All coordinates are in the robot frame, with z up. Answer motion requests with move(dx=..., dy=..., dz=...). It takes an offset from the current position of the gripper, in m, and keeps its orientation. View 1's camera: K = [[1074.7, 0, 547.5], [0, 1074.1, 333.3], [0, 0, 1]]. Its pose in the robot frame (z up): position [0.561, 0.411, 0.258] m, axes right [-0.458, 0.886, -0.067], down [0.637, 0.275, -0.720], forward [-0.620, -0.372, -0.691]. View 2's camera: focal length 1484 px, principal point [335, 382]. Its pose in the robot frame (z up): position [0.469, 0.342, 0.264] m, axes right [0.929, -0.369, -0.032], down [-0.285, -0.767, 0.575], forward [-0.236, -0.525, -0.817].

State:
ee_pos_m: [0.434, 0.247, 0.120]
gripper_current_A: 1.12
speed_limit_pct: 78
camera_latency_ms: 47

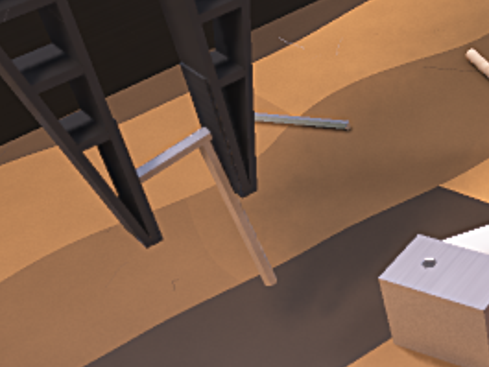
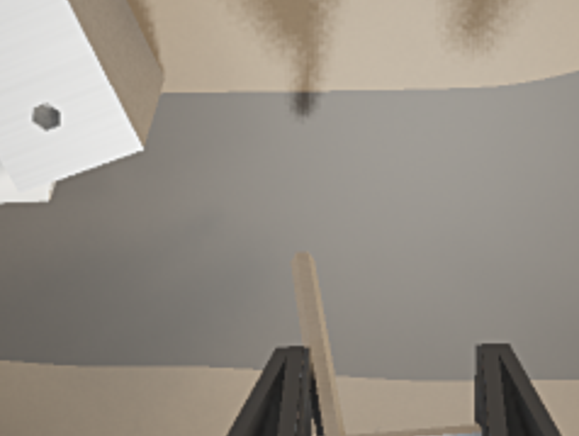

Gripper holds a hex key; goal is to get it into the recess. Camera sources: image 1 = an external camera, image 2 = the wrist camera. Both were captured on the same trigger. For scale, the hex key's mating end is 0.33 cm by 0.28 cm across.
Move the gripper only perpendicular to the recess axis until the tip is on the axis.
move(dx=-0.024, dy=0.030, dz=0.000)
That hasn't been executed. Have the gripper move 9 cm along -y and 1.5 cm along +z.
move(dx=0.000, dy=-0.090, dz=0.015)
